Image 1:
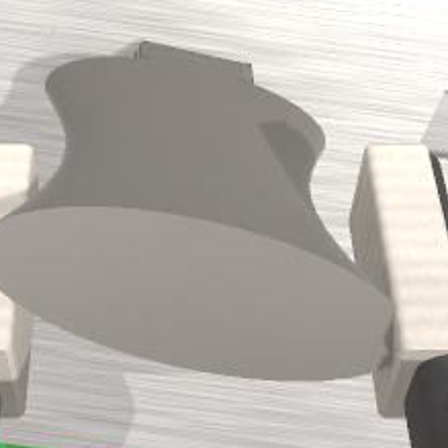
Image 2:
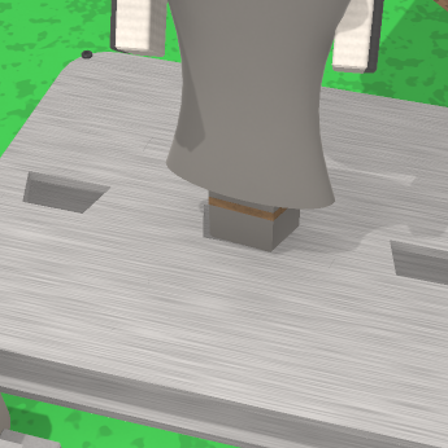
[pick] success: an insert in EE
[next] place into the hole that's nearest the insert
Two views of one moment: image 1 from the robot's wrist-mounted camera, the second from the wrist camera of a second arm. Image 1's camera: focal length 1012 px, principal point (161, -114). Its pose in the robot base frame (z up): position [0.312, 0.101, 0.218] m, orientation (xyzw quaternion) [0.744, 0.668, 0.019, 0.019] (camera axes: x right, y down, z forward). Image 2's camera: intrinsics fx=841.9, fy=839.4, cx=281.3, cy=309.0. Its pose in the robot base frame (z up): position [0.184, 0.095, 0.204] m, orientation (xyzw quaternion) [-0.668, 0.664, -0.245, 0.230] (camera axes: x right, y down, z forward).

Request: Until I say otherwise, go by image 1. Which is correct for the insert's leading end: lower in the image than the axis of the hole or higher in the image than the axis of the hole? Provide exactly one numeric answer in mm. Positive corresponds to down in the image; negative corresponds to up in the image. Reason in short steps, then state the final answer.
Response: Tip at (183, 81), hole at (196, 90)
Gap along the axis ≈ 1.0 mm
Pushed straight in, it lands at (183, 80)
Its miss has a component of 10.0 px up in the image
Scale that way ≈ 5.08 px/mm
Offset = 10.0 / 5.08 = 2.0 mm
So: -2.0
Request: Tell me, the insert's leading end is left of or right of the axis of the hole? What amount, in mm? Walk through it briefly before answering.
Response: Tip at (183, 81), hole at (196, 90)
Gap along the axis ≈ 1.0 mm
Pushed straight in, it lands at (183, 80)
Its miss has a component of 12.5 px left
Scale that way ≈ 5.14 px/mm
Offset = 12.5 / 5.14 = 2.4 mm
So: left, 2.4 mm
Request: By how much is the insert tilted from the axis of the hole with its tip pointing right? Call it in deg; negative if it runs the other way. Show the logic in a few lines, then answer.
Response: Tip at (183, 81)
50 mm back along its center line: (188, 182)
If it were straight, that would be at (192, 167)
The difference has a component of 3.7 px left
At about 6.93 px/mm, that's 3.7 / 6.93 = 0.5 mm
Its tail end leans asin(0.5 / 50) = 1° that way, so its tip points right
So: 1
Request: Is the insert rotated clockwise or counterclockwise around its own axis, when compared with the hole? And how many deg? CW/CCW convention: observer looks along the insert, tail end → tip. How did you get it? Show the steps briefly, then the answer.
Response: Across its tip, its midline runs from (121, 67) to (246, 96)
Matched to the hole, that would run from (120, 72) to (247, 90)
So it's rolled about 5° clockwise
So: clockwise, 5 degrees
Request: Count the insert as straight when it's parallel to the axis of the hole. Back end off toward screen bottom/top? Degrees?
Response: Toward screen bottom, 3°
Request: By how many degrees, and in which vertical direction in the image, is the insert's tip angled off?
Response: 3° up
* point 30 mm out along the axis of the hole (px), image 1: (202, 136)
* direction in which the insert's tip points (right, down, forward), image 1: [0.01, -0.10, 1.00]
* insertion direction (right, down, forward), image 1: [0.00, -0.05, 1.00]
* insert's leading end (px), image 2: (248, 231)
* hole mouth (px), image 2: (241, 228)
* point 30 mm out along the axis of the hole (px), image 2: (239, 150)
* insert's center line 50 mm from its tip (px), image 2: (249, 86)
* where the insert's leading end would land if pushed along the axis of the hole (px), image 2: (248, 233)
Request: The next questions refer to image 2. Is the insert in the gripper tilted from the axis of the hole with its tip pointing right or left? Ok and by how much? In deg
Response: left, 1 degree
